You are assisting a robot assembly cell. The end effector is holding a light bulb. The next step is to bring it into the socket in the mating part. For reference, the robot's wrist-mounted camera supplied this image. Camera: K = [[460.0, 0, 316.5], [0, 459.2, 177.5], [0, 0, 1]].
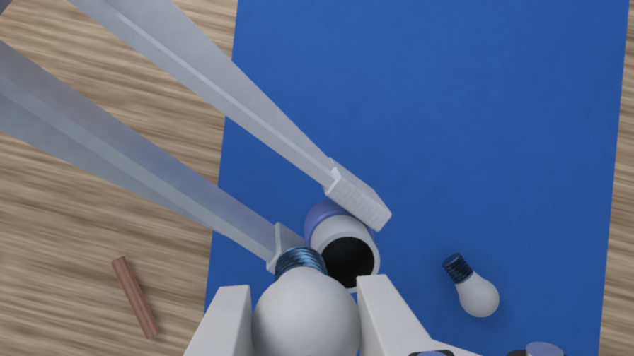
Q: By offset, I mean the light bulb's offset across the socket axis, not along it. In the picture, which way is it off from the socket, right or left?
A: left
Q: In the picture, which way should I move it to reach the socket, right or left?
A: right
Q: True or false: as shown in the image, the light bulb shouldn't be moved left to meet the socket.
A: True
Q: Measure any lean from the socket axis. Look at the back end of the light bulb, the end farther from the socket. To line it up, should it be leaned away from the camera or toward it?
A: Toward it
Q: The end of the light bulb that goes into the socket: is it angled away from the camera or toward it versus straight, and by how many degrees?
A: Toward the camera, 2°
